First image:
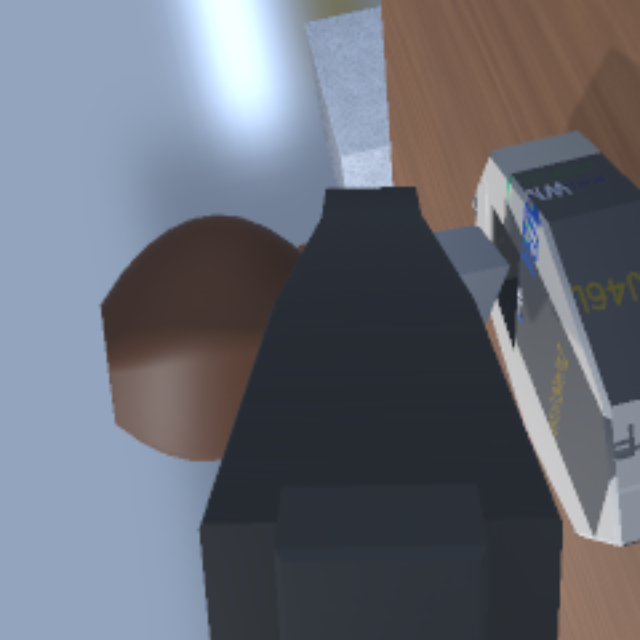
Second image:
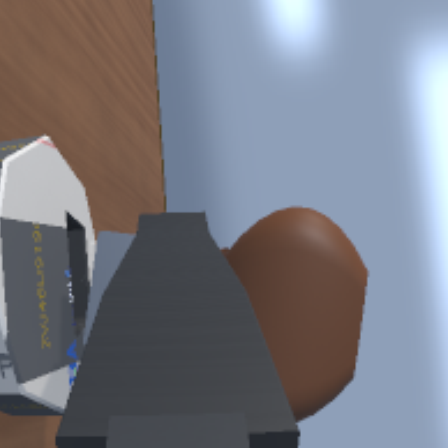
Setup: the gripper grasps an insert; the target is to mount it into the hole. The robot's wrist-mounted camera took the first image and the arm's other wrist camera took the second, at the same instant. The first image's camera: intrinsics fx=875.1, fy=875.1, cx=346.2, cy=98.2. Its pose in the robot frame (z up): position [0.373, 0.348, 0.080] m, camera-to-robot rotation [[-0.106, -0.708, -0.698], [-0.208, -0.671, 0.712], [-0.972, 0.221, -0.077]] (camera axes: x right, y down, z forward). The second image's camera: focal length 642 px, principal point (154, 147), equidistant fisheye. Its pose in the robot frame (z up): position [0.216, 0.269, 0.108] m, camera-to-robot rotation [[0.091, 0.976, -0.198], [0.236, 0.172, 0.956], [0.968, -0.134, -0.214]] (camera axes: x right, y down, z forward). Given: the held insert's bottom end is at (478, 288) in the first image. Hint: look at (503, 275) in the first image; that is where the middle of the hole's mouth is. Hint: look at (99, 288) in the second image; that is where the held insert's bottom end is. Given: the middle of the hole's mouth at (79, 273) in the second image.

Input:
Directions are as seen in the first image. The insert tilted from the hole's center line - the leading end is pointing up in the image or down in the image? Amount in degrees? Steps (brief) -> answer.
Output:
Leading end at (478, 288)
50 mm back along its center line: (236, 339)
If it were straight, that would be at (236, 347)
The difference has a component of 8.4 px up in the image
At about 5.35 px/mm, that's 8.4 / 5.35 = 1.6 mm
Its tail end leans asin(1.6 / 50) = 2° that way, so its leading end points down in the image
Answer: 2° down
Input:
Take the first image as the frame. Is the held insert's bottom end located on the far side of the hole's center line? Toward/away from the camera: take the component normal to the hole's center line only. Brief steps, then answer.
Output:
The first image: leading end at (478, 288), hole at (503, 275)
The second image: leading end at (99, 288), hole at (79, 273)
Let g be the gap along the axis, d the offset away from the first image's camera, and s the offset downward in the first image
s ≈ 1.3 mm
In the first image it looks 5.7 mm out along the axis: 0.98 g + 0.2 d = 5.7
In the second image it looks 4.8 mm across the axis (down is positive): -0.84 d - 0.54 s = 4.8
Solving: g = 7.2 mm, d = -6.6 mm
Answer: no
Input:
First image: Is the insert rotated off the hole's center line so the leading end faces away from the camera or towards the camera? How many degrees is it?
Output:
14° away
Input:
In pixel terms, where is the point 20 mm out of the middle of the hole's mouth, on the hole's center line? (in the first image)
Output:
(412, 297)
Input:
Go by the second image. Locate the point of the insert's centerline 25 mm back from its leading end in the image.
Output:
(182, 302)
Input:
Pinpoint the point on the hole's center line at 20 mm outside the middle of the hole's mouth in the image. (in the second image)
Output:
(145, 267)
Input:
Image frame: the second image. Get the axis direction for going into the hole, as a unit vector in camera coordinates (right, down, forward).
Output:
[-0.97, 0.13, 0.21]
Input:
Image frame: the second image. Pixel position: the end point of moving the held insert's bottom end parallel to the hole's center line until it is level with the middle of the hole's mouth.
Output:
(75, 290)
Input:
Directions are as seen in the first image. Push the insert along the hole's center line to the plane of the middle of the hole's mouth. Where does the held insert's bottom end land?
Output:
(511, 279)
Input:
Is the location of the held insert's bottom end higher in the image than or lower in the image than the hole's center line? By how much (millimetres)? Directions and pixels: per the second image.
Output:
4.8 mm lower
